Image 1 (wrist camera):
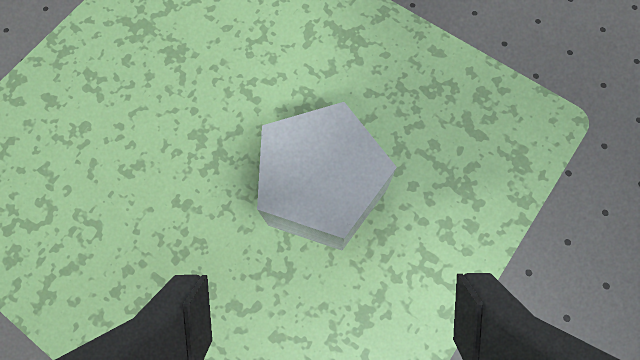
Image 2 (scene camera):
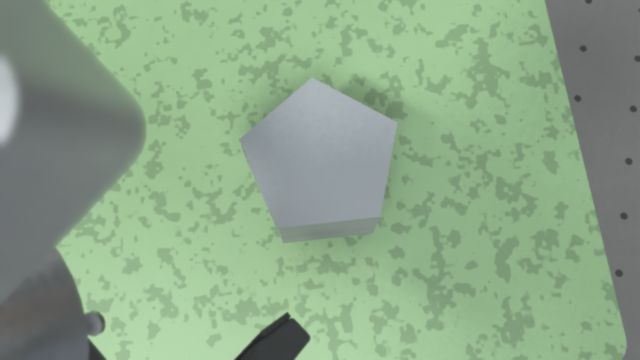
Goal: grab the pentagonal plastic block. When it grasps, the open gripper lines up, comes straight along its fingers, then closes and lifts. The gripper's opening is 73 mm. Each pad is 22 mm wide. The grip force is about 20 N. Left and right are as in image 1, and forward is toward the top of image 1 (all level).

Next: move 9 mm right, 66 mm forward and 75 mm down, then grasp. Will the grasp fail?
Yes

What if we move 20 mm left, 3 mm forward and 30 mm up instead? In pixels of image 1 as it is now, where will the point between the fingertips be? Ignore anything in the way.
[248, 291]

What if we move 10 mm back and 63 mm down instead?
[331, 335]

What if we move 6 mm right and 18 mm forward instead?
[350, 247]

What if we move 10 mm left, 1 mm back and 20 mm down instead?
[303, 310]

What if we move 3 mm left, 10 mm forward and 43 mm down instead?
[322, 283]

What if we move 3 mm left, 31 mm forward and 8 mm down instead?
[322, 211]

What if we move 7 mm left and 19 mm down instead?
[310, 308]
